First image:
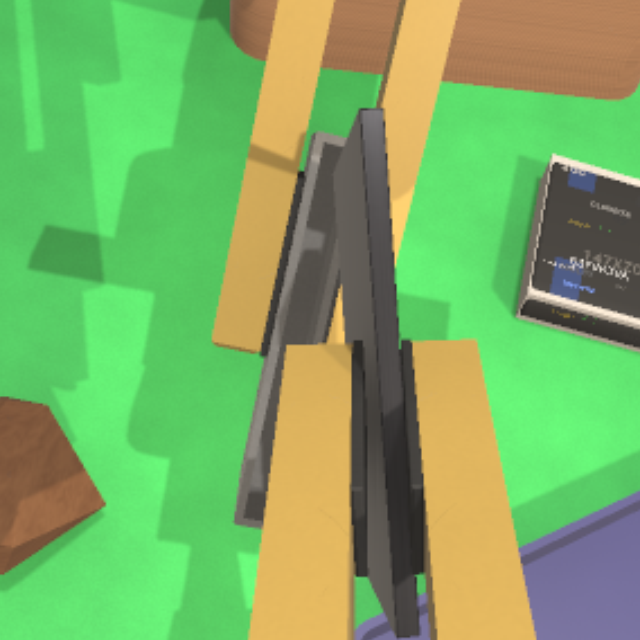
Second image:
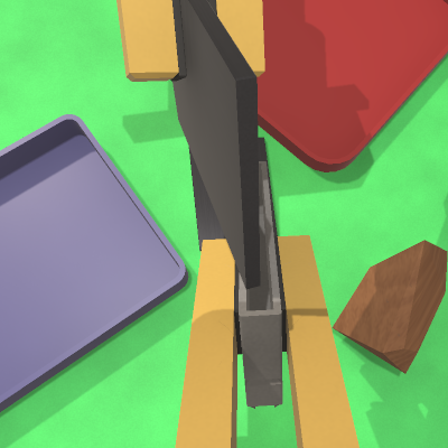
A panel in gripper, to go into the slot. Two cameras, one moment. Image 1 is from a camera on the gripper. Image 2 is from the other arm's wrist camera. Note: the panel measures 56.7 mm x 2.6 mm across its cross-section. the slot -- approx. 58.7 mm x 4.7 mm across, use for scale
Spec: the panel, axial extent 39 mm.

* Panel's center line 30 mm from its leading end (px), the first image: (380, 375)
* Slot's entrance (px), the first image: (297, 340)
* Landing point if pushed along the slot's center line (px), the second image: (216, 220)
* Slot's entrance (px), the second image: (255, 221)
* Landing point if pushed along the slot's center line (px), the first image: (352, 359)
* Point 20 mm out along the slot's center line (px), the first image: (299, 370)
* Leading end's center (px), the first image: (355, 370)
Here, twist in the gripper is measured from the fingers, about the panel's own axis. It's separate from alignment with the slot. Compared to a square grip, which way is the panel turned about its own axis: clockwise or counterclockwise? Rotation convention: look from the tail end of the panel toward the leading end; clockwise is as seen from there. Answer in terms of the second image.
Counterclockwise
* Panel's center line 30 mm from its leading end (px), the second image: (197, 48)
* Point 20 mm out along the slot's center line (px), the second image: (251, 133)
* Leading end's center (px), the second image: (212, 190)
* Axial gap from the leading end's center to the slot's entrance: 0.0076 m
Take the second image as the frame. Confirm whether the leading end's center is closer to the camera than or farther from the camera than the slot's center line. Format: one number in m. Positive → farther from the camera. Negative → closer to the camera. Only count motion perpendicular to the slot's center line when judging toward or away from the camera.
0.0015
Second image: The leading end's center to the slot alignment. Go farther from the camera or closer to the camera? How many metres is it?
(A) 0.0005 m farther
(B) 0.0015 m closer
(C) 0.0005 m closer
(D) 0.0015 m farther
B
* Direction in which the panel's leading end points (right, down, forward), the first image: [-0.18, -0.05, 0.98]
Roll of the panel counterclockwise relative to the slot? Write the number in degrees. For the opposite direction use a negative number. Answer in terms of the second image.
16.0
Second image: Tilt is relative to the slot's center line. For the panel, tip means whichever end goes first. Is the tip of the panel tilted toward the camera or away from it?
away
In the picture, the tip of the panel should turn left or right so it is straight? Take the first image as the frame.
right
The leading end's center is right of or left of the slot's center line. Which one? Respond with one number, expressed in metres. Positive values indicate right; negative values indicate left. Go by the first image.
0.0082
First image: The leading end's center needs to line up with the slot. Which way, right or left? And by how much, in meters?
Left, 0.0082 m
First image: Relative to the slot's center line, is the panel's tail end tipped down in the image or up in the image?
Up
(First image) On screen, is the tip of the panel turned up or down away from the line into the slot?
down
